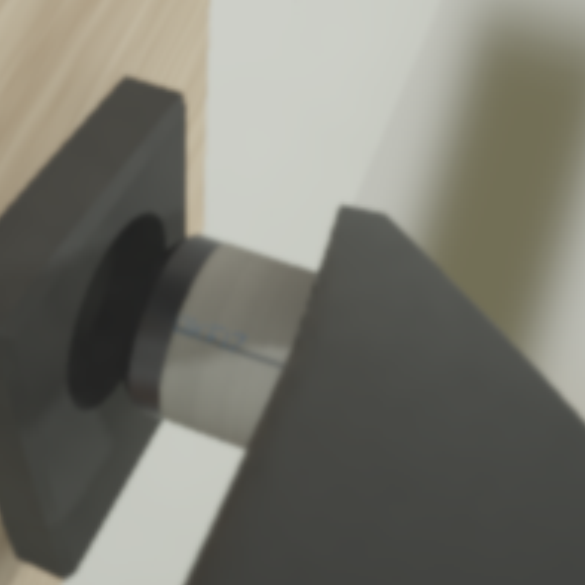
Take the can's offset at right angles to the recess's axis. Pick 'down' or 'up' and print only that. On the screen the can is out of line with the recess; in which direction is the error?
up
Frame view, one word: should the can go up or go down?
down
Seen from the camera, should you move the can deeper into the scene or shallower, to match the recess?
Shallower
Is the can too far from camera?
Yes
